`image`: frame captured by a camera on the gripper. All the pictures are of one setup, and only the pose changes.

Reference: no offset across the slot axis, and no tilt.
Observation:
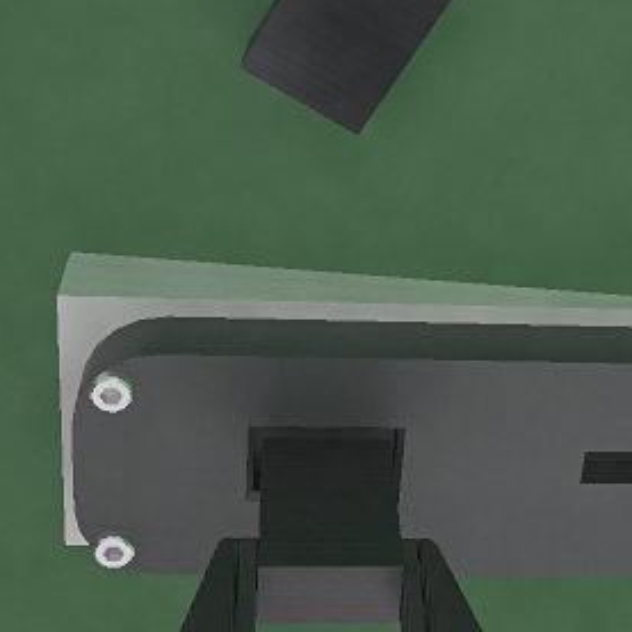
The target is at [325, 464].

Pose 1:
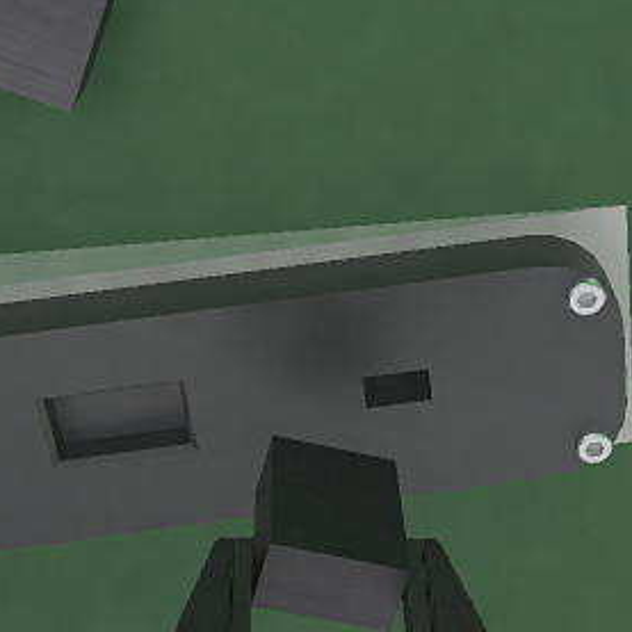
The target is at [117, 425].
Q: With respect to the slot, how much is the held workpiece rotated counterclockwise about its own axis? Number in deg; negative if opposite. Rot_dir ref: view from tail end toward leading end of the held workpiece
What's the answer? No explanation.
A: -23

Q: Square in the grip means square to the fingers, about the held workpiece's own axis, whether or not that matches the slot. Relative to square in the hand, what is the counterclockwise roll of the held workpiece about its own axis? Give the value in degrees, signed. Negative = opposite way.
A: -12

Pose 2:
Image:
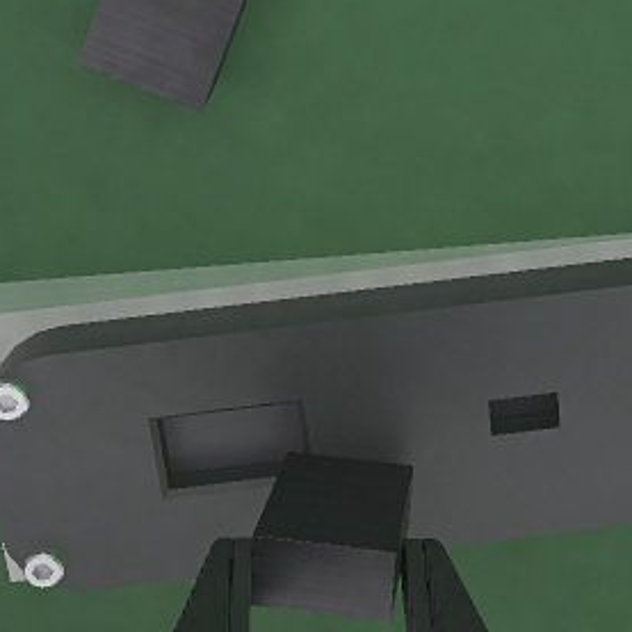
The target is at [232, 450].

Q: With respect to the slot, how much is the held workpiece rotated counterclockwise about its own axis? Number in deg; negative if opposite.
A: -10

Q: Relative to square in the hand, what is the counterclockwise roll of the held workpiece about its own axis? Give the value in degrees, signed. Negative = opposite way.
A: -1

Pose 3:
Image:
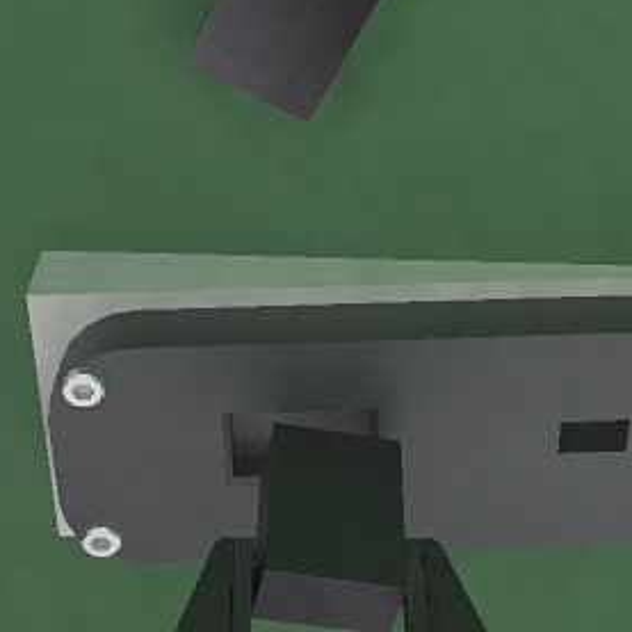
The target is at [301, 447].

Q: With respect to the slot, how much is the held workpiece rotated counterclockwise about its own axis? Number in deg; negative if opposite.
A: -13

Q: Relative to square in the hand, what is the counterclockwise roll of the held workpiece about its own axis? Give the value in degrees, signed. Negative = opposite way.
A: -9

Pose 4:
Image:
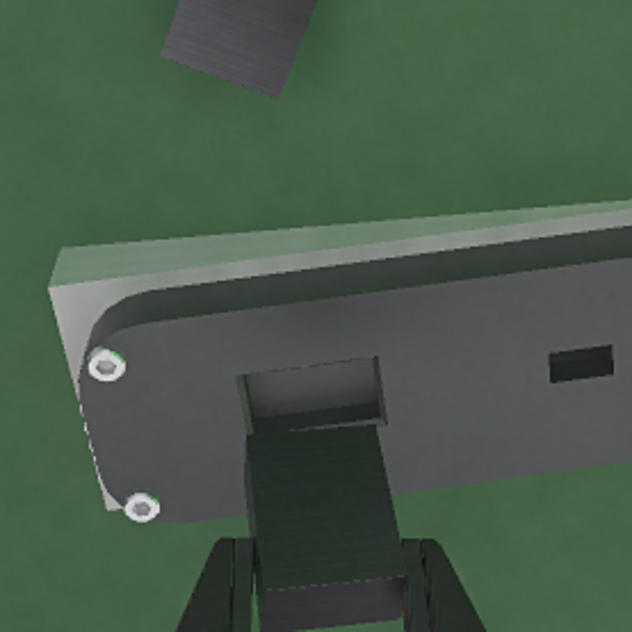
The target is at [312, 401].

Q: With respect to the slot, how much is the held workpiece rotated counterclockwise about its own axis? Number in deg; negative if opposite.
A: -11

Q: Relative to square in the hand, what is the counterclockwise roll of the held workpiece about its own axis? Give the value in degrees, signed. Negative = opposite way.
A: -1

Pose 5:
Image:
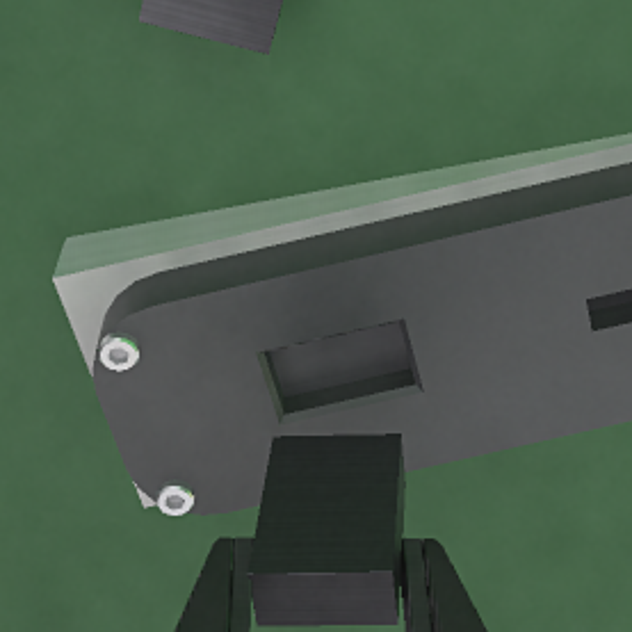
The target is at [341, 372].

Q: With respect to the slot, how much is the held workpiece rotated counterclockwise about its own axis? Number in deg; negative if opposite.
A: -9

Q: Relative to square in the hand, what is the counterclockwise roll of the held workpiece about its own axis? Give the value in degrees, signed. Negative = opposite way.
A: 9

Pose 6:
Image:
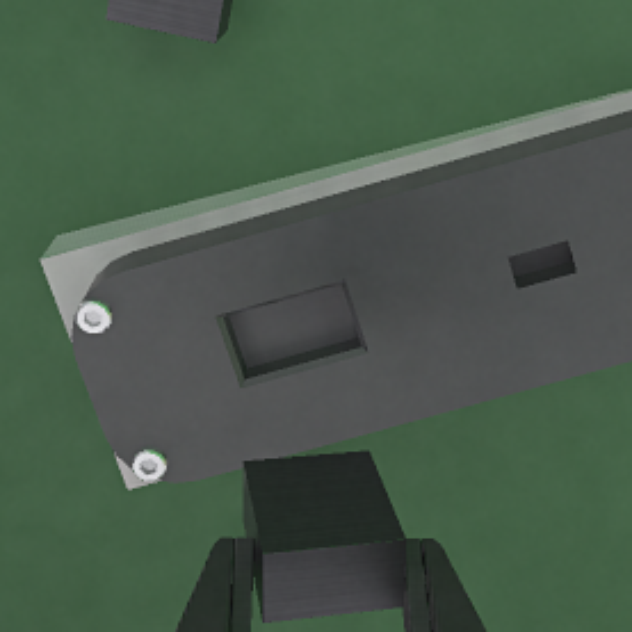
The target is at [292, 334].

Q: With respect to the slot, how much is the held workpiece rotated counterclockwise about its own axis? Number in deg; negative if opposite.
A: -18

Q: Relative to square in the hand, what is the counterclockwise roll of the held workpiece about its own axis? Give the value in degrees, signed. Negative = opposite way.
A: 2

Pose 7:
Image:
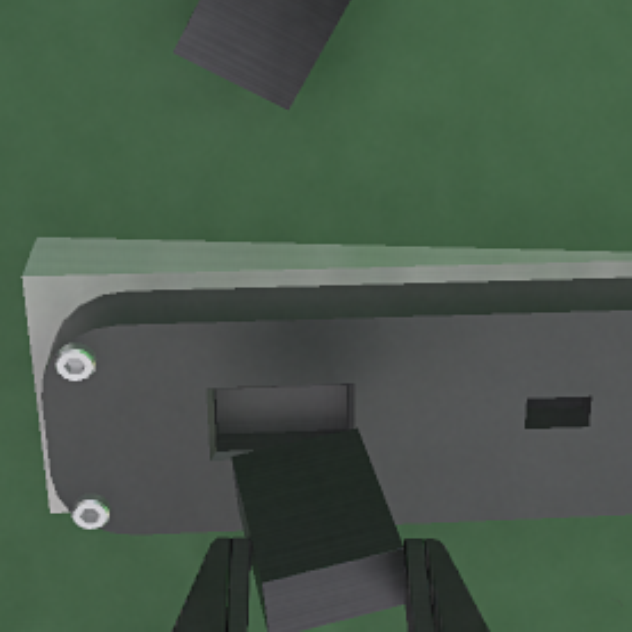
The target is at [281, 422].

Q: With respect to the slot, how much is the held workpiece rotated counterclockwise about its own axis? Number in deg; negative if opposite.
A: 4

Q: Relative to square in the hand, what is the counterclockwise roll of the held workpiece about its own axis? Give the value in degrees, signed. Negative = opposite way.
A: 7
